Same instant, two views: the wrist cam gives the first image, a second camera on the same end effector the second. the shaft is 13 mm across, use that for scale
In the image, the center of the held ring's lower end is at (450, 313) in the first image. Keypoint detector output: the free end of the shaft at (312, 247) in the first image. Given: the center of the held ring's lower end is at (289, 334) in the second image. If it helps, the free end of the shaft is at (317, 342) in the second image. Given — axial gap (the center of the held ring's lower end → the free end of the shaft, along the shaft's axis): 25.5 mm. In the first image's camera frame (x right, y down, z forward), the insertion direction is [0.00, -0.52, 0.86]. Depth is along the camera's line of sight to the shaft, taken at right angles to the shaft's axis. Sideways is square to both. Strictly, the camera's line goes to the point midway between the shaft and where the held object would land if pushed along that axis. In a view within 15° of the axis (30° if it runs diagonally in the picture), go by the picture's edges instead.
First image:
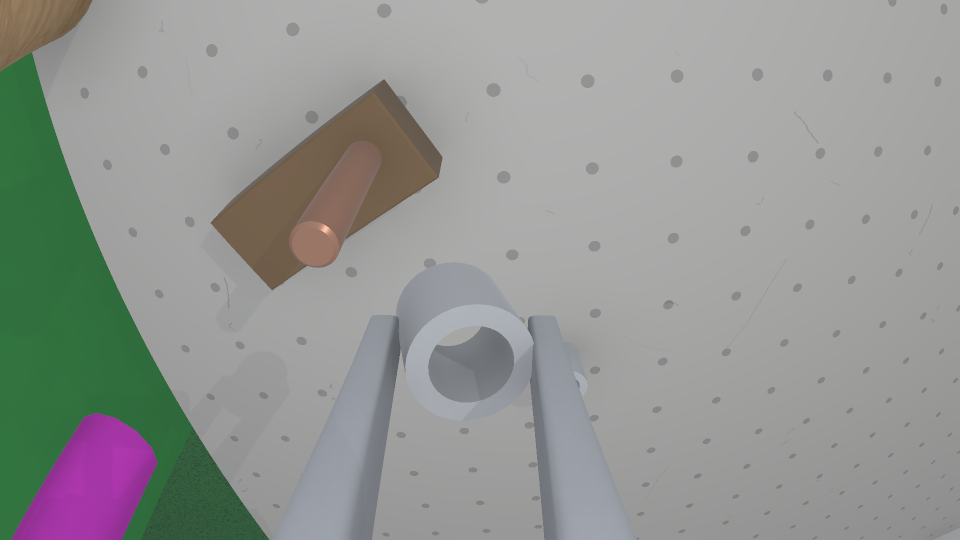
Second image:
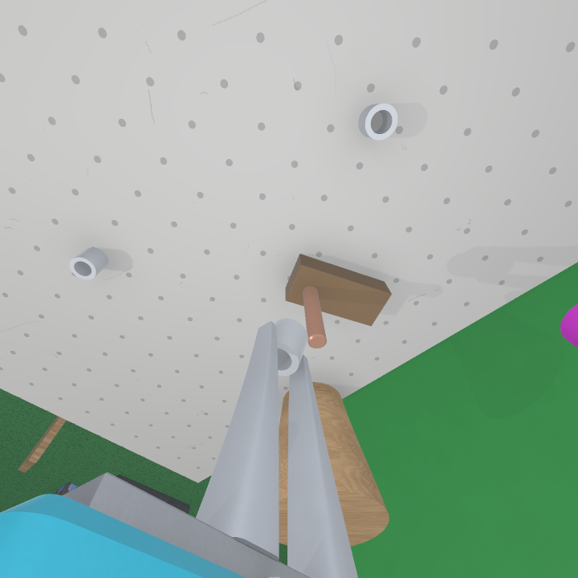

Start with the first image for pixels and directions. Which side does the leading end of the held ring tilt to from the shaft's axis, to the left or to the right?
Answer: left
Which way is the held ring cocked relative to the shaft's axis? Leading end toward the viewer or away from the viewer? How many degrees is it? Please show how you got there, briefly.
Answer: Leading end at (450, 313)
20 mm back along its center line: (470, 362)
If it were straight, that would be at (445, 383)
The difference has a component of 24.2 px toward the viewer
At about 4.65 px/mm, that's 24.2 / 4.65 = 5.2 mm
Its tail end leans asin(5.2 / 20) = 15° that way, so its leading end points away from the viewer
=> 15° away
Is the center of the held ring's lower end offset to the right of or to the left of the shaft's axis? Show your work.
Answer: Leading end at (450, 313), shaft at (312, 247)
Gap along the axis ≈ 25.5 mm
Pushed straight on, it lands at (455, 250)
Its miss has a component of 137.6 px to the right
Scale that way ≈ 4.18 px/mm
Offset = 137.6 / 4.18 = 32.9 mm
=> right
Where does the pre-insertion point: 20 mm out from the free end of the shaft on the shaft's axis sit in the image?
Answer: (288, 292)
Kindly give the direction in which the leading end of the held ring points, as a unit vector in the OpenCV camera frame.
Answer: [-0.21, -0.32, 0.92]
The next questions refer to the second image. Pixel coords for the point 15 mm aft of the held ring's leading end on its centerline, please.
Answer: (281, 351)
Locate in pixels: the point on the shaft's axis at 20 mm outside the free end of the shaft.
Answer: (320, 364)
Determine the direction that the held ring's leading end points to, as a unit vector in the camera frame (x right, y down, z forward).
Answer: [0.29, -0.44, 0.85]
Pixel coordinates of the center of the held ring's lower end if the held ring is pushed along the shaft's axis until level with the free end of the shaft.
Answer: (288, 308)
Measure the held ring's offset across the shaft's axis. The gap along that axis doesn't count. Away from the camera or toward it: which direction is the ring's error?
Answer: Toward the camera.
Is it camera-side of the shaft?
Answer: Yes.
